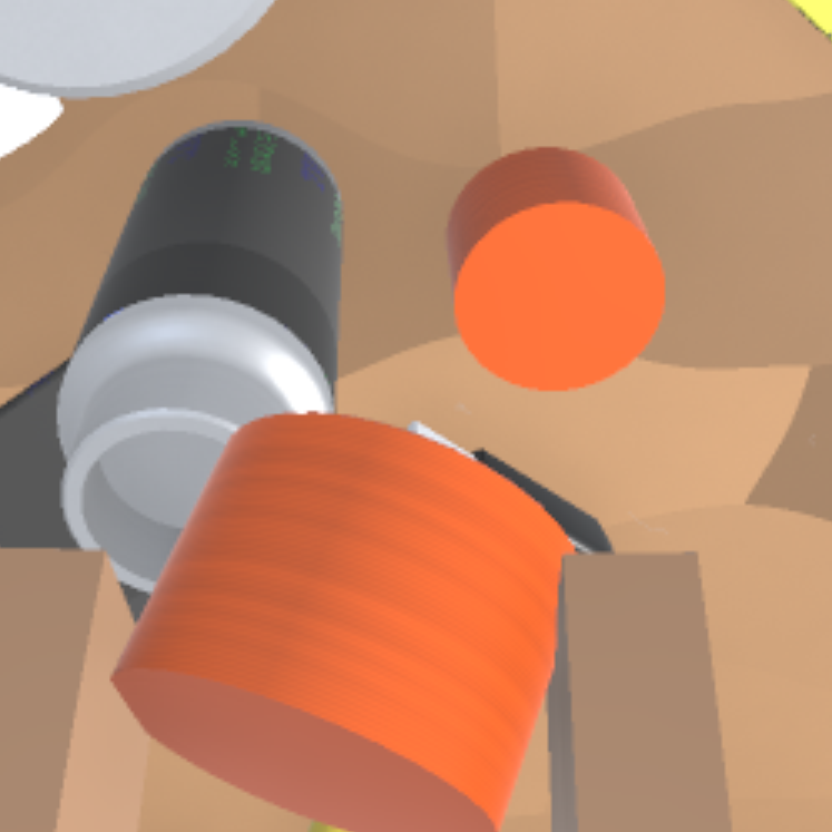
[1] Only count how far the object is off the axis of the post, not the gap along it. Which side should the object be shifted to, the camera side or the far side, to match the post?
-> The far side, 21.4 mm.
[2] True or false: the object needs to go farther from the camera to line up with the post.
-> True
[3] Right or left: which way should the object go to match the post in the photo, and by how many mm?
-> Left, 22.2 mm
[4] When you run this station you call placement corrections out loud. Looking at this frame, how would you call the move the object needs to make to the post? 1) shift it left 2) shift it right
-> 1
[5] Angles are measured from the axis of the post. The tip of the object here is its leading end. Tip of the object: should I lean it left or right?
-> Left.
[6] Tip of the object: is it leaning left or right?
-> Right.
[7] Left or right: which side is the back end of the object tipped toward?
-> Left
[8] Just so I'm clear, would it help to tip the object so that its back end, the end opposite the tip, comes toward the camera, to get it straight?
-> Yes
